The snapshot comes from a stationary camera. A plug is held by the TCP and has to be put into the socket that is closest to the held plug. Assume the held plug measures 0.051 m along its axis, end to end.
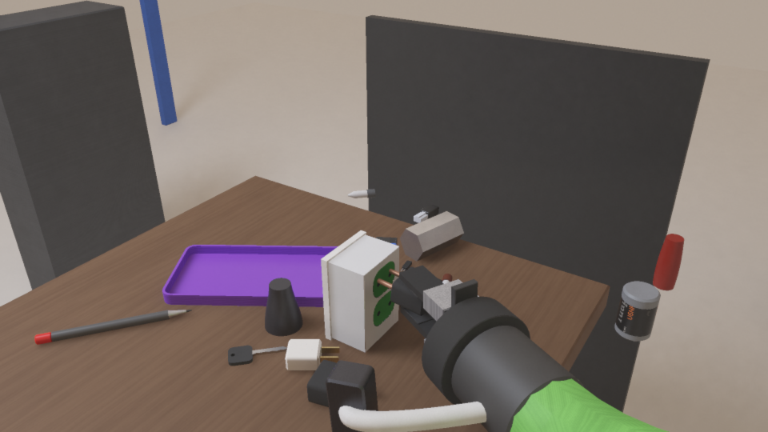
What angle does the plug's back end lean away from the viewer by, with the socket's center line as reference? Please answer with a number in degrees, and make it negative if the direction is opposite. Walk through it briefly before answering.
If it were straight, the plug would be seen about 63° from end-on
It's seen about 66° from end-on
Its back end leans 66 - 63 = 3° away from the viewer, so its tip points toward the viewer
Final answer: +3
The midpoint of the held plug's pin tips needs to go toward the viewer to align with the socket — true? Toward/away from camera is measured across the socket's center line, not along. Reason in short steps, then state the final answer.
Tip at (383, 275), socket at (384, 279)
Gap along the axis ≈ 1.9 mm
Pushed straight in, it lands at (382, 274)
Its miss has a component of 3.7 px toward the viewer
Scale that way ≈ 0.5 px/mm
Offset = 3.7 / 0.5 = 7.4 mm
Final answer: No
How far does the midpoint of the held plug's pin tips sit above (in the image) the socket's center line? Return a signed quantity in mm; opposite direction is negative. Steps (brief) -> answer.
Tip at (383, 275), socket at (384, 279)
Gap along the axis ≈ 1.9 mm
Pushed straight in, it lands at (382, 274)
Its miss has a component of 3.6 px toward the top of the picture
Scale that way ≈ 1.1 px/mm
Offset = 3.6 / 1.1 = 3.3 mm
Final answer: +3.3
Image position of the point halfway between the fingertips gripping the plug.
(410, 288)
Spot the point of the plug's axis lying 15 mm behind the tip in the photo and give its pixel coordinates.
(397, 281)
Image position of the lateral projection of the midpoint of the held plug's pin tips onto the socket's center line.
(386, 279)
